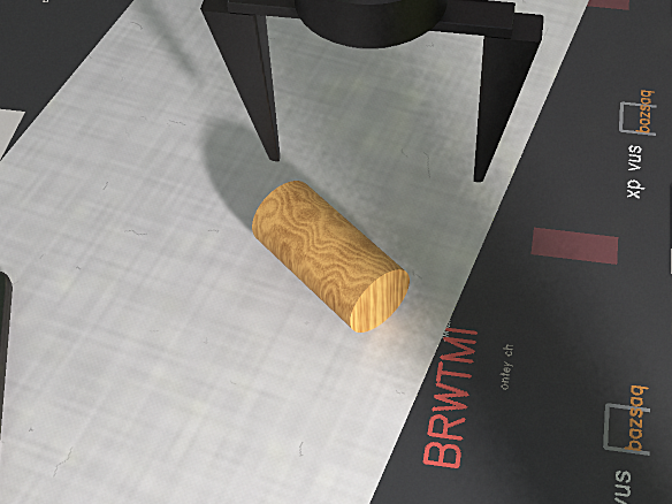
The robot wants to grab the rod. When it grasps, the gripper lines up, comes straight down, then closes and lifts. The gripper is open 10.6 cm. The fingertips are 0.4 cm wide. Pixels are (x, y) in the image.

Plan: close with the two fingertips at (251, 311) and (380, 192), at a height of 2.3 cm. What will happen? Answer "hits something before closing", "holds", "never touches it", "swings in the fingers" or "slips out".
holds
